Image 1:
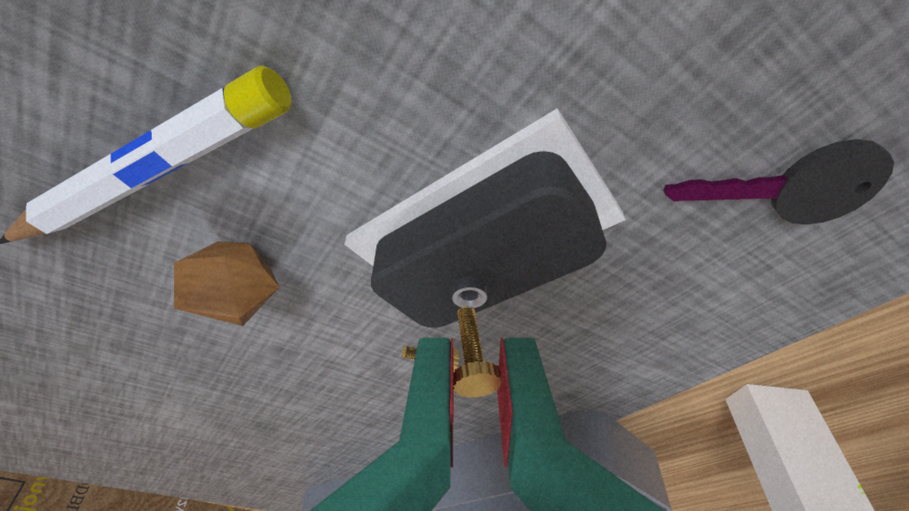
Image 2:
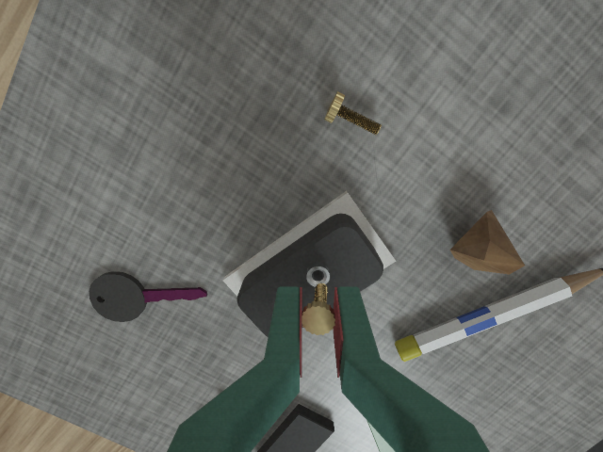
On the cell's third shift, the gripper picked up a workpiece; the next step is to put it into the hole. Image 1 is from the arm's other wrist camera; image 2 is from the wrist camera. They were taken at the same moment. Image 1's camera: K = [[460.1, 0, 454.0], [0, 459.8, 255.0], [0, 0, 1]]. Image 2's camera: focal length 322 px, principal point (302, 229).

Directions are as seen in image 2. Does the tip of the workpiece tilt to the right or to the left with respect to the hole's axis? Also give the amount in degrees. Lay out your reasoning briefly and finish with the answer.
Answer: Tip at (321, 288)
20 mm back along its center line: (318, 317)
If it were straight, that would be at (324, 316)
The difference has a component of 6.3 px to the left
At about 2.85 px/mm, that's 6.3 / 2.85 = 2.2 mm
Its back end leans asin(2.2 / 20) = 6° that way, so its tip points to the right
Answer: 6° right
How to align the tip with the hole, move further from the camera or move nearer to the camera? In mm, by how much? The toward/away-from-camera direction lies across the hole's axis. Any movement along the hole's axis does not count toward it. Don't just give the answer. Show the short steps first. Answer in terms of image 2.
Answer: Image 2: tip at (321, 288), hole at (318, 276)
Image 1: tip at (466, 311), hole at (469, 298)
Let g be the gap along the axis, d the offset away from image 2's camera, and s the offset to the right in image 2
s ≈ 0.9 mm
In image 2 it looks 4.6 mm out along the axis: 0.46 g + 0.89 d - 0.01 s = 4.6
In image 1 it looks 3.6 mm out along the axis: 0.8 g - 0.6 d + 0.04 s = 3.6
Solving: g = 6.0 mm, d = 2.1 mm
Answer: 2.1 mm nearer
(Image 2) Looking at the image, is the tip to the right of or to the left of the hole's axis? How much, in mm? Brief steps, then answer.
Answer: Tip at (321, 288), hole at (318, 276)
Gap along the axis ≈ 6.0 mm
Pushed straight in, it lands at (320, 281)
Its miss has a component of 2.2 px to the right
Scale that way ≈ 2.35 px/mm
Offset = 2.2 / 2.35 = 0.9 mm
Answer: 0.9 mm right
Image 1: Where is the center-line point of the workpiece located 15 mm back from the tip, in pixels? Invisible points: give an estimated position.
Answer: (473, 359)
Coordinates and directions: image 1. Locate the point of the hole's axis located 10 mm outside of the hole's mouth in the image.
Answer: (470, 327)
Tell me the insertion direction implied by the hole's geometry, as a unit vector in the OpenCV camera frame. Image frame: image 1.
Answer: [0.00, -0.74, 0.68]
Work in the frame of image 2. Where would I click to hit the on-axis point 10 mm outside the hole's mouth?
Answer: (319, 288)
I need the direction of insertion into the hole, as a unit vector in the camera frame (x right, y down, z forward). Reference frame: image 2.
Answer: [0.00, -0.33, 0.95]
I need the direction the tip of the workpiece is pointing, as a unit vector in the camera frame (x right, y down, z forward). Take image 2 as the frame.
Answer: [0.11, -0.34, 0.94]
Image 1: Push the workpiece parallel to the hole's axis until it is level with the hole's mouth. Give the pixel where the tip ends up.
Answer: (465, 293)
